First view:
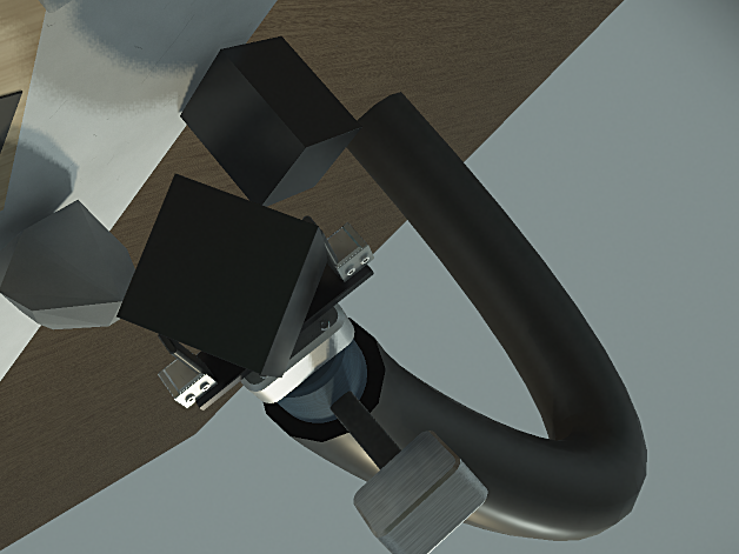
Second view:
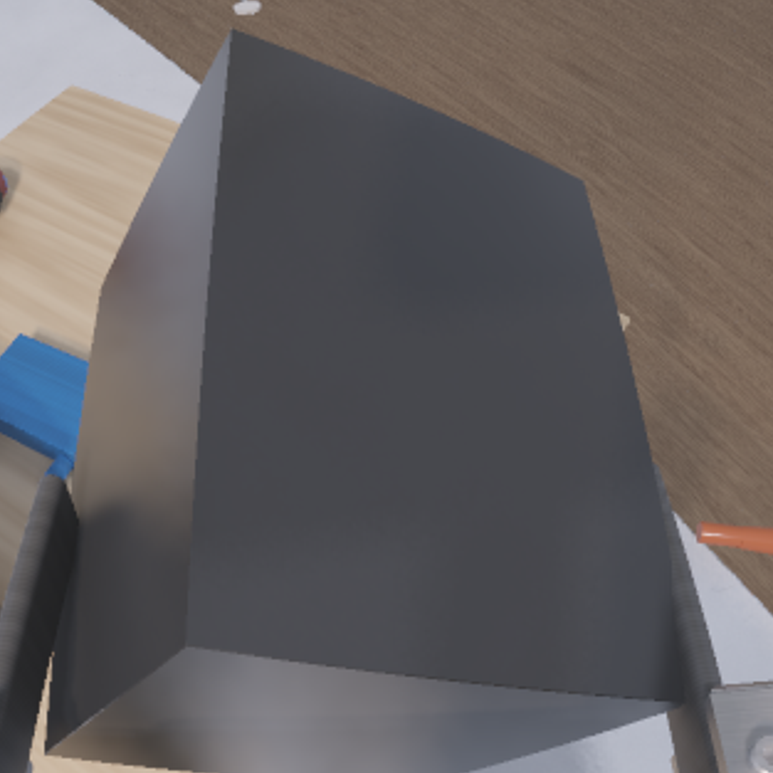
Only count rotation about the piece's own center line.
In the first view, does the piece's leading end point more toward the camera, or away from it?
toward
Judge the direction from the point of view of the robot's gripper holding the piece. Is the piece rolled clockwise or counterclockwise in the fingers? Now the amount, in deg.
30 degrees clockwise
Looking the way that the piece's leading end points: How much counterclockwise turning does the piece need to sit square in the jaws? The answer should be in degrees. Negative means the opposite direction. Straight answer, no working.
30
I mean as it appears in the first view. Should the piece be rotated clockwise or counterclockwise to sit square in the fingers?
clockwise
